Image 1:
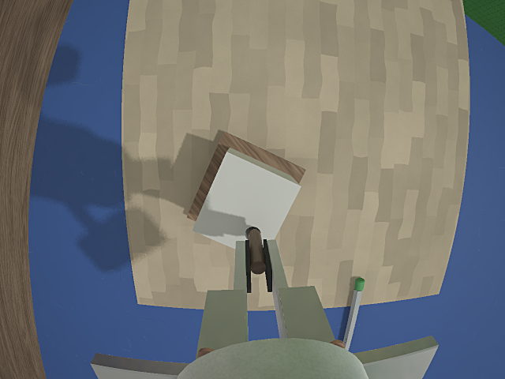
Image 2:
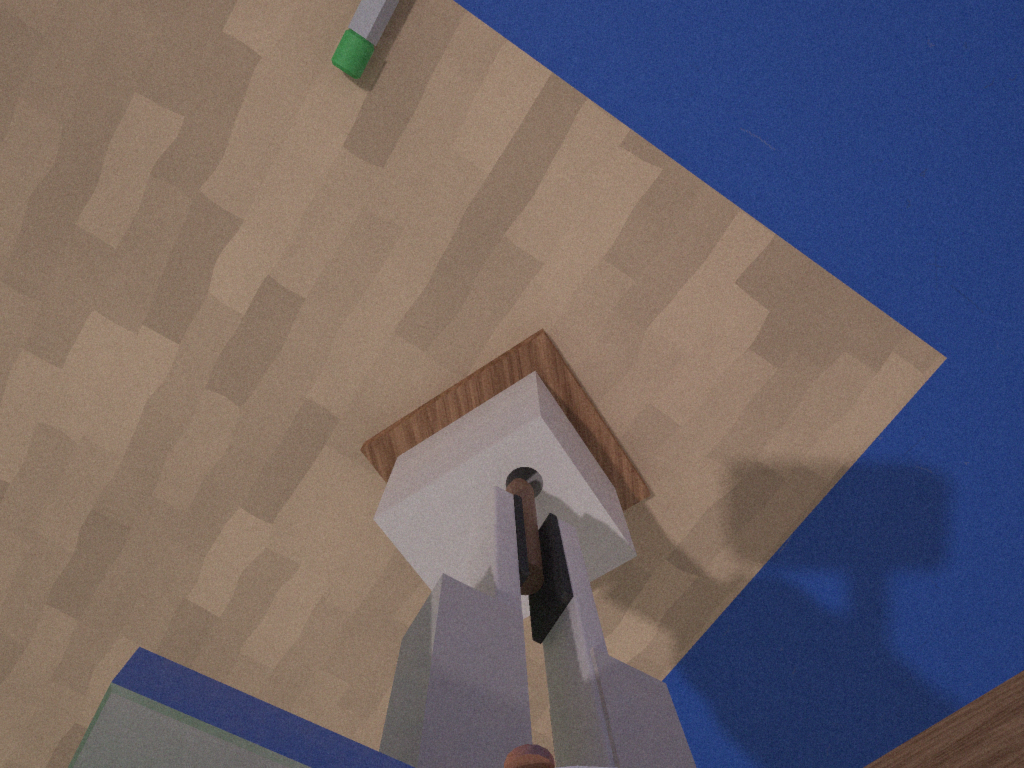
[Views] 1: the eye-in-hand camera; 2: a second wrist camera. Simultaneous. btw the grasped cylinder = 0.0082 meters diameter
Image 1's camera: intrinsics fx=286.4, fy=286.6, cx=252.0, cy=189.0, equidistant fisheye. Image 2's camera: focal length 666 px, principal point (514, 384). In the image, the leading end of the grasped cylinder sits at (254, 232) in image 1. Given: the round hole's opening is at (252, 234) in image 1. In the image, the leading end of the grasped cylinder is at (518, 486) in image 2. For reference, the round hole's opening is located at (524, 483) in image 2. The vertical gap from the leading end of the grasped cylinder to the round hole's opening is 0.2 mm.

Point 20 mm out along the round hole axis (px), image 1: (254, 245)
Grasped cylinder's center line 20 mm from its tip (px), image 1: (255, 244)
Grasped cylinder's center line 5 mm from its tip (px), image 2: (519, 493)
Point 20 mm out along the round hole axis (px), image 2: (525, 518)
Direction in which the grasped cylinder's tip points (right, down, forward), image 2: [-0.02, -0.28, 0.96]
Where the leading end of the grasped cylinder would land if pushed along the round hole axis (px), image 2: (518, 485)
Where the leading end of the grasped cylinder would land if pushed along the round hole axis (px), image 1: (254, 232)
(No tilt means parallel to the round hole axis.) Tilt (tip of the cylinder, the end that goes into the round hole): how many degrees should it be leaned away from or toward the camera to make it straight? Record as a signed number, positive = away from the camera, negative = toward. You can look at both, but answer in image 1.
2°
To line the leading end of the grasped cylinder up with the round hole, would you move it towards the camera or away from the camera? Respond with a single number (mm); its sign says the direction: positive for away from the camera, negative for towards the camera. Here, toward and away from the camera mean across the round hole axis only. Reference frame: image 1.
1.3
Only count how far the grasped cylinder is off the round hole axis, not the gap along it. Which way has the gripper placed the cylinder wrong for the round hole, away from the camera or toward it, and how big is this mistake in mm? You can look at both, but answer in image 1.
Toward the camera, 1.3 mm.
